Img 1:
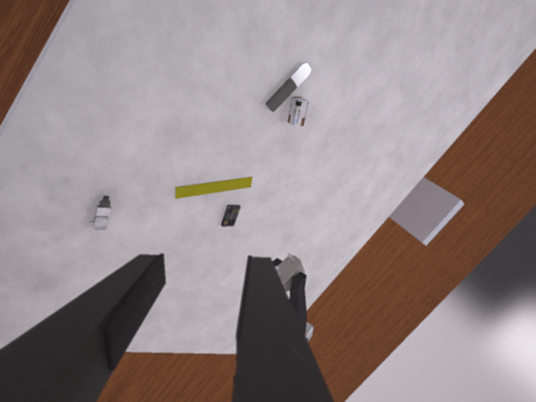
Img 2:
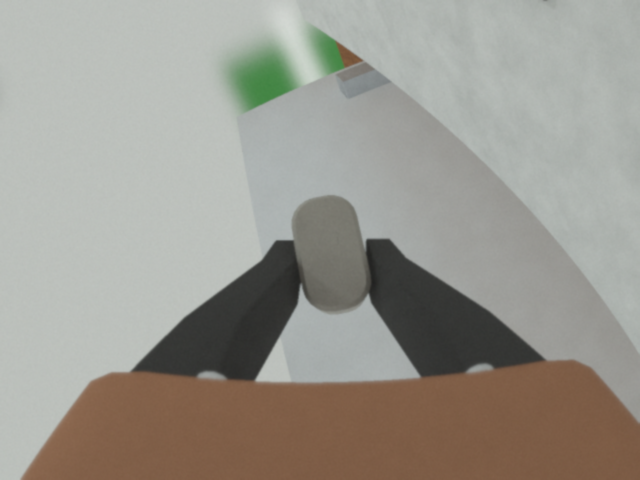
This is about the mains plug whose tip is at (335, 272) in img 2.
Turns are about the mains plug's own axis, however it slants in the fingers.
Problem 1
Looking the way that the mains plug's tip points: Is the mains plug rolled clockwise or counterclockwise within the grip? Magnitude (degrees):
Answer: 10 degrees counterclockwise
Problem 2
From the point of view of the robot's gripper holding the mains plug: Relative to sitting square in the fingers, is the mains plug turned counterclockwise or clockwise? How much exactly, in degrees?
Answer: 10 degrees counterclockwise
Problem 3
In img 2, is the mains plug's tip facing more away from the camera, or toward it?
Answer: away
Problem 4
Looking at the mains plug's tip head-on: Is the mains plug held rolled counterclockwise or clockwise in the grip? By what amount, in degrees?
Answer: 10 degrees clockwise
